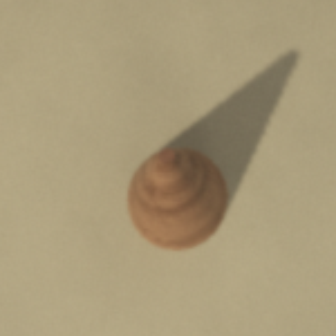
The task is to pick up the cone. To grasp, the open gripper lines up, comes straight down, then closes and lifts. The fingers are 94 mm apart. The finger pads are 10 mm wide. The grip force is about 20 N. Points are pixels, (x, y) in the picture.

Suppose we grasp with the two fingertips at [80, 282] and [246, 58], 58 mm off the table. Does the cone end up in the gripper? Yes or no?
Yes
